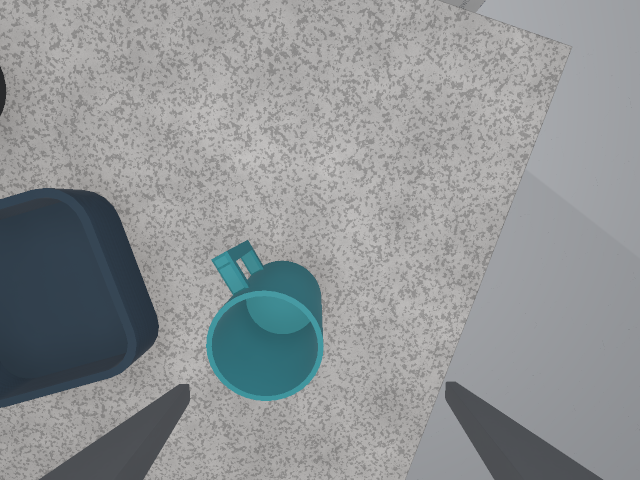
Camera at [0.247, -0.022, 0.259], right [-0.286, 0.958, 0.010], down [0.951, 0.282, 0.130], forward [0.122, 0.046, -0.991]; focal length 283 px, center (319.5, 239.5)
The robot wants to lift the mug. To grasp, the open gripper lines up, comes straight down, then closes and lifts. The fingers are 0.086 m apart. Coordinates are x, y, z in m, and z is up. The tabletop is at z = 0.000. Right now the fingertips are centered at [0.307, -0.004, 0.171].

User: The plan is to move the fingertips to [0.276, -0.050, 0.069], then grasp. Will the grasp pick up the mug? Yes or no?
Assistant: No

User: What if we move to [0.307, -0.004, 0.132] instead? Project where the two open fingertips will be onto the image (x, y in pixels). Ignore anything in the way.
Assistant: [227, 336] and [407, 335]

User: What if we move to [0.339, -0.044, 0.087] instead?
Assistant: [176, 333] and [311, 332]

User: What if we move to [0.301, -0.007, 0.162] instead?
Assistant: [197, 358] and [432, 356]

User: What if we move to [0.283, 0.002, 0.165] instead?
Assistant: [229, 322] and [475, 320]

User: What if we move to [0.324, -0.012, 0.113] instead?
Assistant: [216, 344] and [373, 343]
